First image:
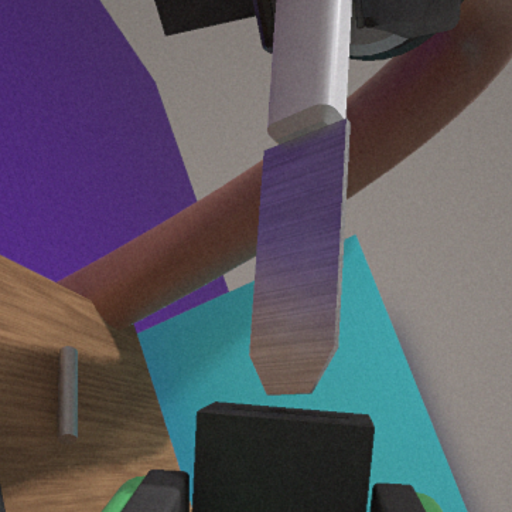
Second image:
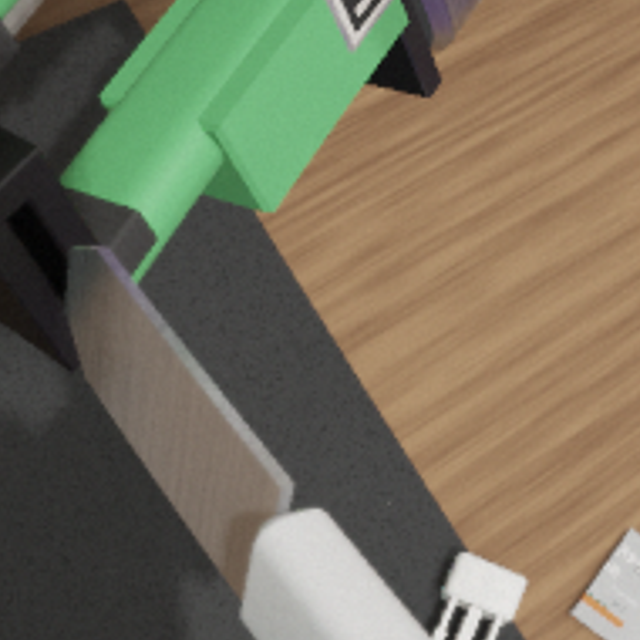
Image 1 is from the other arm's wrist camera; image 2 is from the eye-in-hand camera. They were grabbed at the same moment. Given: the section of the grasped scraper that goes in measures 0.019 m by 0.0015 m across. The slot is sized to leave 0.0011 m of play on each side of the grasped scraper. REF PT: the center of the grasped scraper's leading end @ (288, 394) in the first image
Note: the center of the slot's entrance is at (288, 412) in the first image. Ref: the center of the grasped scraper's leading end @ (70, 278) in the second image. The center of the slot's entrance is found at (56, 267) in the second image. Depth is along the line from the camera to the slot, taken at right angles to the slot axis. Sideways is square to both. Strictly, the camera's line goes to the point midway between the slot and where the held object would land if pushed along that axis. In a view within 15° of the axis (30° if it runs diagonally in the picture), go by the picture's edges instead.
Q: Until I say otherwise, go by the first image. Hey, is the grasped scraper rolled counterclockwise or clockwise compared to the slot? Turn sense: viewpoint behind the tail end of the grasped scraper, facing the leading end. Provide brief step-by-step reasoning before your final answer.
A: Across its leading end, its midline runs from (268, 395) to (310, 393)
Matched to the slot, that would run from (262, 393) to (315, 395)
So it's rolled about 31° clockwise
Answer: Clockwise

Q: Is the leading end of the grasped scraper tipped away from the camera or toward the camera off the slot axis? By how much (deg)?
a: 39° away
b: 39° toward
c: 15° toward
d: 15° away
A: c

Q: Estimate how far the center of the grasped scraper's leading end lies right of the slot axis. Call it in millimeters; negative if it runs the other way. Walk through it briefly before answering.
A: Leading end at (288, 394), slot at (288, 412)
Gap along the axis ≈ 3.2 mm
Pushed straight in, it lands at (287, 411)
Its miss has a component of 0.6 px left
Scale that way ≈ 5.46 px/mm
Offset = 0.6 / 5.46 = 0.1 mm
Answer: -0.1
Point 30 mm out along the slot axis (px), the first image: (300, 241)
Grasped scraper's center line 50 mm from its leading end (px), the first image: (304, 137)
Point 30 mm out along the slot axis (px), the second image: (211, 362)
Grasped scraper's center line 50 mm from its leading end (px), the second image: (272, 554)
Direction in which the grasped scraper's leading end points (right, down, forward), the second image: [-0.60, -0.59, 0.54]
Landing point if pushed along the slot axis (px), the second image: (55, 269)

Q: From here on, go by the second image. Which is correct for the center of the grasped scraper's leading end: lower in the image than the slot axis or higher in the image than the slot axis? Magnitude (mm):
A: Lower, 0.3 mm
